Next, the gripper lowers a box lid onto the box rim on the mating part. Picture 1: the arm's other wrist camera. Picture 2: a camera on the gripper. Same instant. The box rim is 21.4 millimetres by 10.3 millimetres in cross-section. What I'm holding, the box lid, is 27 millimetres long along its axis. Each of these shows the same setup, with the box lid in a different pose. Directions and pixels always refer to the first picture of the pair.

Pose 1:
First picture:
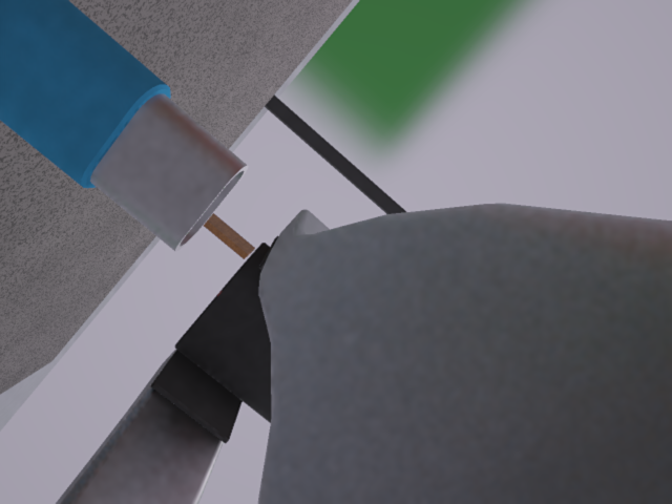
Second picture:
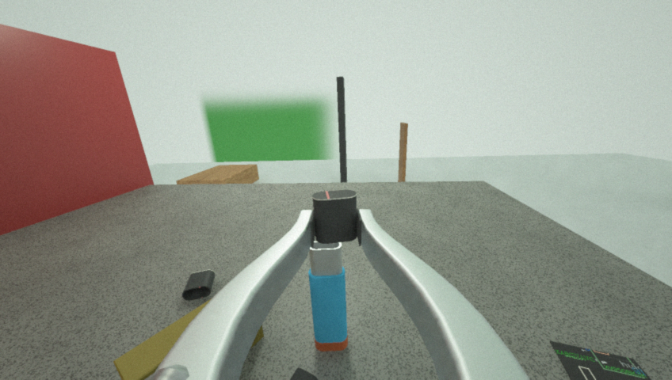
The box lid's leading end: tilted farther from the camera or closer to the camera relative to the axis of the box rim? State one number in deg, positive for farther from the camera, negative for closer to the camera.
0

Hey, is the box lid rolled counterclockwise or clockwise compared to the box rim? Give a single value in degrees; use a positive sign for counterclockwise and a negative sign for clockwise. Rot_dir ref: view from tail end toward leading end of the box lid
7

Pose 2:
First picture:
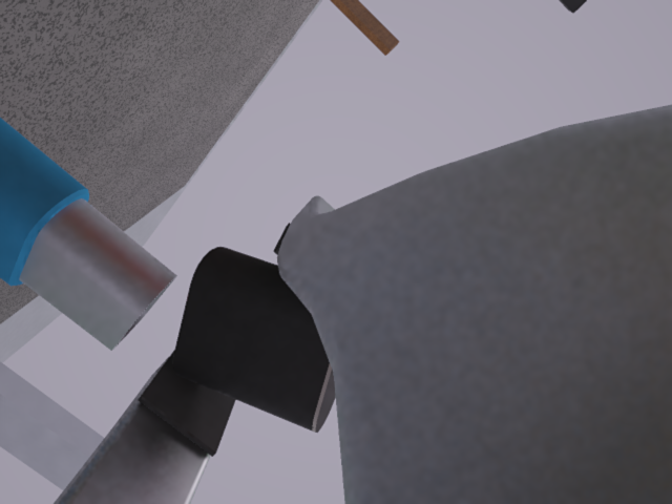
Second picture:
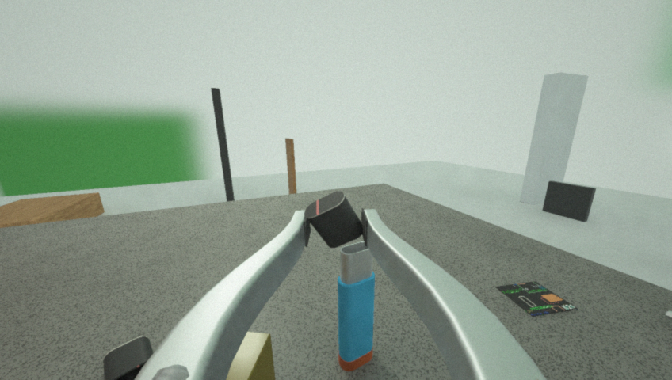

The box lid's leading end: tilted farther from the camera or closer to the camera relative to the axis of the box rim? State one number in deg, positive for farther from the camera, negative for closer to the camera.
29

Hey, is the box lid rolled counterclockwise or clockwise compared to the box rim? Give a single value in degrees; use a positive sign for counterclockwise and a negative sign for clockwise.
-28
